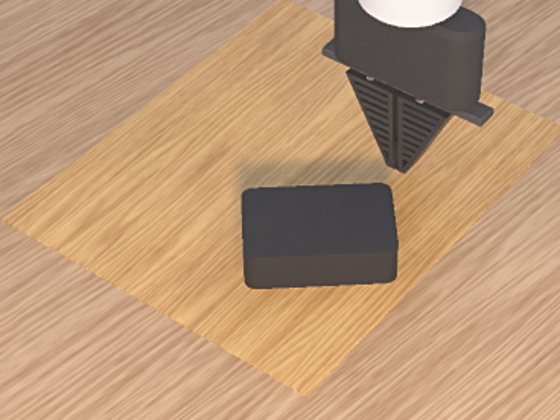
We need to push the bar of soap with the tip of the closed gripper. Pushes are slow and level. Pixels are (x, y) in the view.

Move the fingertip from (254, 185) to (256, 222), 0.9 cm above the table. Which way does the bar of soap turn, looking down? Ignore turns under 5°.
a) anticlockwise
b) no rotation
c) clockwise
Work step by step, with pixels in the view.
In the view, it goes mostly down.
The center of mass is at (318, 235).
The push's line passes left of the center of mass.
Pushing down, left of the center of mass, turns it counterclockwise.
Answer: a
